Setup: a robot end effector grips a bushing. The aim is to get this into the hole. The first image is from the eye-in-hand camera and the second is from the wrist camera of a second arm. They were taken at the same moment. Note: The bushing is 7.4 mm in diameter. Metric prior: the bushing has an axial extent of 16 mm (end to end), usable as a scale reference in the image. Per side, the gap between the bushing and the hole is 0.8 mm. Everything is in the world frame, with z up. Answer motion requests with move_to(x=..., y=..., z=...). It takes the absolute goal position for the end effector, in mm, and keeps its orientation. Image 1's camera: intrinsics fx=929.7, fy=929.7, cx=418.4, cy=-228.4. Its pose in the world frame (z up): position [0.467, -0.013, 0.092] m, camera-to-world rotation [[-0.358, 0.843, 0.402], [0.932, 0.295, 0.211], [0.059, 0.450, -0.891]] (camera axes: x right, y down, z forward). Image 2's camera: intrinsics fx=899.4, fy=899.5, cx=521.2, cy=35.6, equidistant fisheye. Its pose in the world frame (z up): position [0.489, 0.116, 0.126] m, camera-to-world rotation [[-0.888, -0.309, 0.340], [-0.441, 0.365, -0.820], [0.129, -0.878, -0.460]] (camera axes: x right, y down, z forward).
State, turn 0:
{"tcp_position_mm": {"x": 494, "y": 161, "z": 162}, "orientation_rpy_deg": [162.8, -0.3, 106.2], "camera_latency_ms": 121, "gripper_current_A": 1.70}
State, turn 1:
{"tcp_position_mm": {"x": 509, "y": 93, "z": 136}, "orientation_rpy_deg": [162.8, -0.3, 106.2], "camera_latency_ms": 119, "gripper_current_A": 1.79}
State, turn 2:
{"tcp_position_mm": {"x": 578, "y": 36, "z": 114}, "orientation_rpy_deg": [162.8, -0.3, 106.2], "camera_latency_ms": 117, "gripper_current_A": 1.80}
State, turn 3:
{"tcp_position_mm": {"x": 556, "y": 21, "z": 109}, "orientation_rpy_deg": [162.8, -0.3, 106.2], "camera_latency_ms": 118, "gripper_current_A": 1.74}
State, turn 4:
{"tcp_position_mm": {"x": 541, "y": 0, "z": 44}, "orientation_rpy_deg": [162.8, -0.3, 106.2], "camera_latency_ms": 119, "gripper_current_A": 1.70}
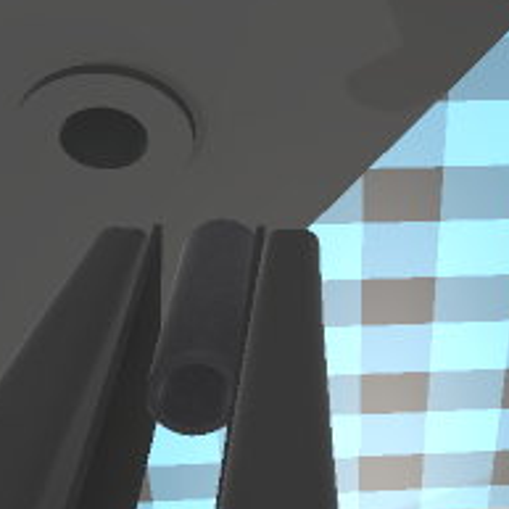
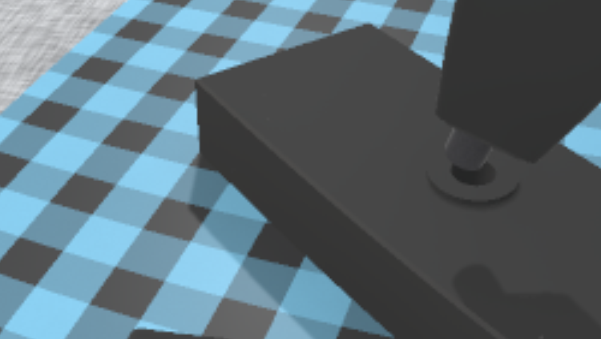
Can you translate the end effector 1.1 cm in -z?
move_to(x=541, y=0, z=33)
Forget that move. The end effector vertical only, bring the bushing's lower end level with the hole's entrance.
move_to(x=541, y=0, z=31)
